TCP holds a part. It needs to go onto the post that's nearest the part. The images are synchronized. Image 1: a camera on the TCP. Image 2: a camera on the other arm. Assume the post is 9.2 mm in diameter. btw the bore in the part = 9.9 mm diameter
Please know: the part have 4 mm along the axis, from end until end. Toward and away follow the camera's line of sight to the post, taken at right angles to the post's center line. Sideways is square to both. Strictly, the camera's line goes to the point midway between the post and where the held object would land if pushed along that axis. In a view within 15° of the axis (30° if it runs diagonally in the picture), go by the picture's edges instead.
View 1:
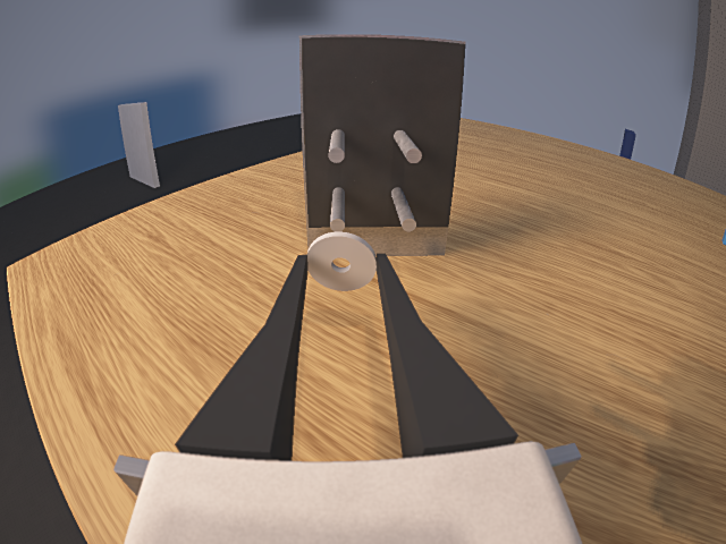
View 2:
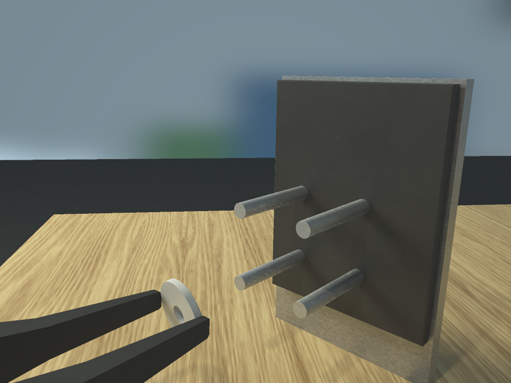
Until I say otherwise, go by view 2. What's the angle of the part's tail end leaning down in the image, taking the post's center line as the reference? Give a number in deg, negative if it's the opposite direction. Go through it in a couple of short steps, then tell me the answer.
Leading end at [185, 310]
10 mm back along its center line: [168, 319]
If it were straight, that would be at [169, 318]
The difference has a component of 1.0 px down in the image
At about 2.0 px/mm, that's 1.0 / 2.0 = 0.5 mm
Its tail end leans asin(0.5 / 10) = 3° that way, so its leading end points up in the image
Answer: +3
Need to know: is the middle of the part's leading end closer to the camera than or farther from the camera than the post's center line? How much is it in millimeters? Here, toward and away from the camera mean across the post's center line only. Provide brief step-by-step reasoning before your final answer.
View 2: leading end at [185, 310], post at [239, 283]
View 1: leading end at [341, 260], post at [337, 225]
Let g be the gap along the axis, d the offset away from view 2's camera, and s the offset downward in view 2
s ≈ 1.5 mm
In view 2 it looks 31.5 mm out along the axis: 0.77 g + 0.64 d = 31.5
In view 1 it looks 2.8 mm across the axis (right is positive): -0.79 d + 0.61 s = 2.8
Solving: g = 42.9 mm, d = -2.4 mm
Answer: closer, 2.4 mm
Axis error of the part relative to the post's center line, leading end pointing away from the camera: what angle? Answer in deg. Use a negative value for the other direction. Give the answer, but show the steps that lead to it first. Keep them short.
If it were straight, the part would be seen about 58° from end-on
It's seen about 68° from end-on
Its tail end leans 68 - 58 = 10° farther from the camera, so its leading end points closer to the camera
Answer: -10
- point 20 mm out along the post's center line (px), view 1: [337, 240]
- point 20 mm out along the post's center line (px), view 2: [214, 294]
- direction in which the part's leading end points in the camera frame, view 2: [0.76, -0.29, 0.58]
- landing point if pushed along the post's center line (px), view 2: [242, 284]
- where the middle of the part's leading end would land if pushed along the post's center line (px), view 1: [342, 225]
